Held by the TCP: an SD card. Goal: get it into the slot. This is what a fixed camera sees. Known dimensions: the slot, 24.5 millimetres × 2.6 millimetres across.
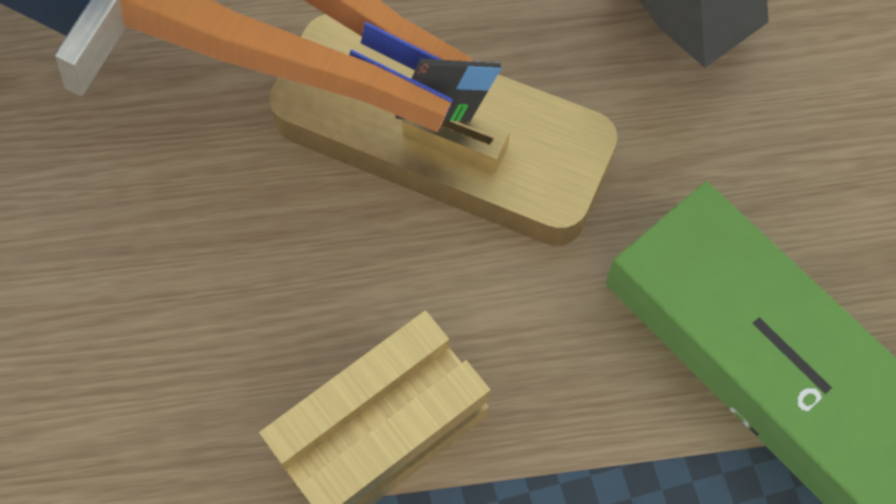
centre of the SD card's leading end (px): (432, 117)
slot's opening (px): (455, 126)
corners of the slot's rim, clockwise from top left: (421, 109), (493, 137), (490, 144), (418, 116)
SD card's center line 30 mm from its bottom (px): (459, 67)
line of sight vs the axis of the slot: 28 degrees
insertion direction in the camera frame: [0.01, 0.38, 0.93]
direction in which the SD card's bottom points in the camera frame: [-0.27, 0.38, 0.88]
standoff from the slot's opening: 4 mm
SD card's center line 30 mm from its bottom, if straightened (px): (430, 67)
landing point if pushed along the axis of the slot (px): (433, 123)

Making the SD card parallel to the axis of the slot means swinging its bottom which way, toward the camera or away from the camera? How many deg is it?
away, 1 degree

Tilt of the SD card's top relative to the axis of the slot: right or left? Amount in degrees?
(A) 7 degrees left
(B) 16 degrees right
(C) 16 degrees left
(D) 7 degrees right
B

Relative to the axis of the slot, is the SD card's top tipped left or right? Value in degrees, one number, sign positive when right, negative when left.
+16

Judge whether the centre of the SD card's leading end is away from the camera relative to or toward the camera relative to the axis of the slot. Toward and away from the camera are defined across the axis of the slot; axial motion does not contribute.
away

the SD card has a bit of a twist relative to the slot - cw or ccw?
ccw

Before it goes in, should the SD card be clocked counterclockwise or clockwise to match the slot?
clockwise

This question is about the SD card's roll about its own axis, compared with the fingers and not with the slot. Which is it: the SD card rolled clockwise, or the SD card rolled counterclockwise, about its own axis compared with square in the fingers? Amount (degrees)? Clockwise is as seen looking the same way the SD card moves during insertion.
counterclockwise, 29 degrees
